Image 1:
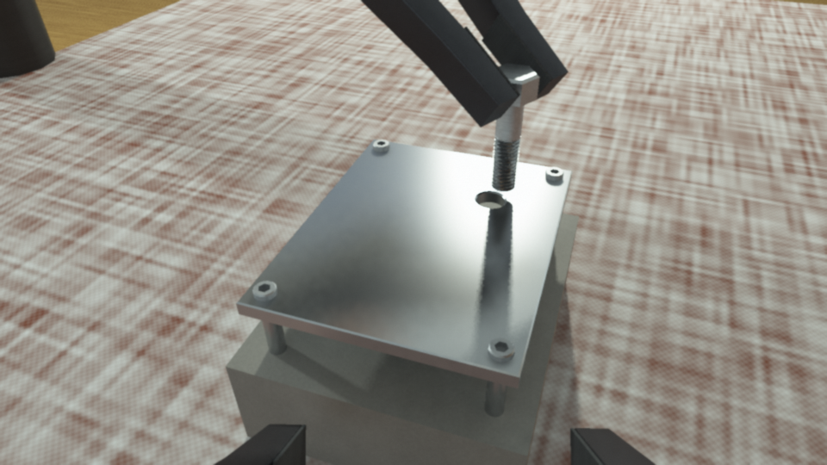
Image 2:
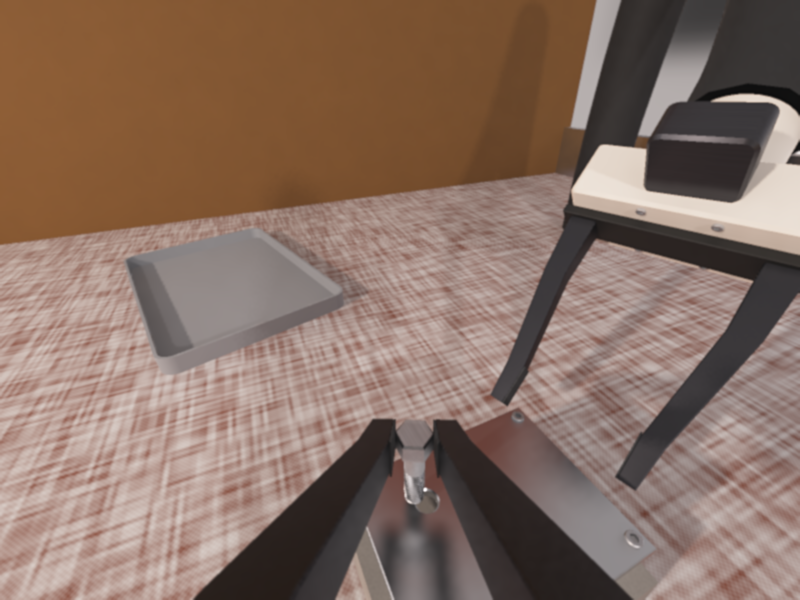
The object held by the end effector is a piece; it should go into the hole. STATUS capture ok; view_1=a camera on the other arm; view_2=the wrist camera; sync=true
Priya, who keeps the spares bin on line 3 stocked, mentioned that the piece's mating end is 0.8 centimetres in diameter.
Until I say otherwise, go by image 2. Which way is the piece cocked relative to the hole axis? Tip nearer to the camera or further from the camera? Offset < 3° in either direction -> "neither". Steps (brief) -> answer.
If it were straight, the piece would be seen about 30° from end-on
It's seen about 30° from end-on
Its tail end leans 30 - 30 = 0°
So: neither
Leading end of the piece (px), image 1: [503, 185]
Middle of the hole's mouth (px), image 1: [490, 199]
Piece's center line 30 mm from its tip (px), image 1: [511, 97]
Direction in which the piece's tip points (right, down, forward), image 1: [0.01, 0.80, 0.61]
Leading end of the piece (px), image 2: [414, 494]
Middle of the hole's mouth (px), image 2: [426, 500]
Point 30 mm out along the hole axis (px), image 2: [428, 454]
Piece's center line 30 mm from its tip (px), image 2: [414, 447]
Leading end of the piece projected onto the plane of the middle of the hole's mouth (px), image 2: [414, 499]
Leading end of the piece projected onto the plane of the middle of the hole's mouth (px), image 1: [502, 193]
